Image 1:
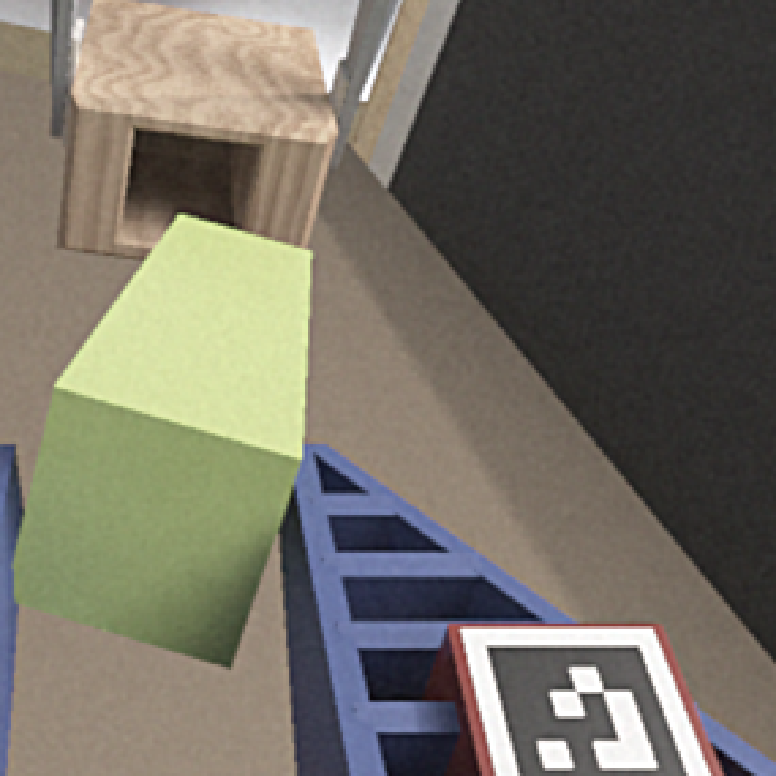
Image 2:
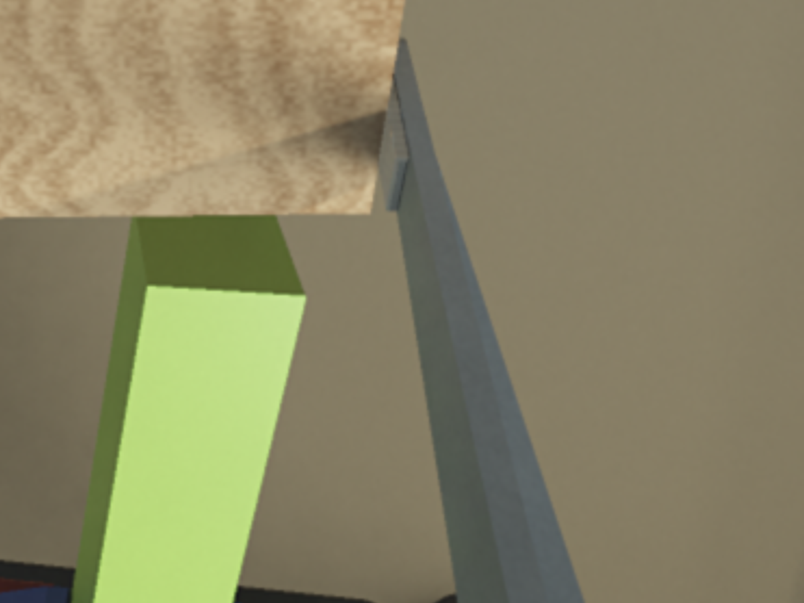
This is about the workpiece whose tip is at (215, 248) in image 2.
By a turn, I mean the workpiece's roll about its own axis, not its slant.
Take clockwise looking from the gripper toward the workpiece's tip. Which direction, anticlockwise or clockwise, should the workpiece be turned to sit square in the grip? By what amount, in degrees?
14.4 degrees anticlockwise

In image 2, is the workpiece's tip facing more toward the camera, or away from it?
Toward

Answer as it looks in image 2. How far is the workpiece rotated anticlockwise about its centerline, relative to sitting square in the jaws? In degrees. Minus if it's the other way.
14.4

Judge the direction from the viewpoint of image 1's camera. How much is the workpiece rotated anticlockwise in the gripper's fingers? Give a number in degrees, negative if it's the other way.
-14.4

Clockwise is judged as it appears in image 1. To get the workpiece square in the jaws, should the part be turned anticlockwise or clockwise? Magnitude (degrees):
14.4 degrees anticlockwise
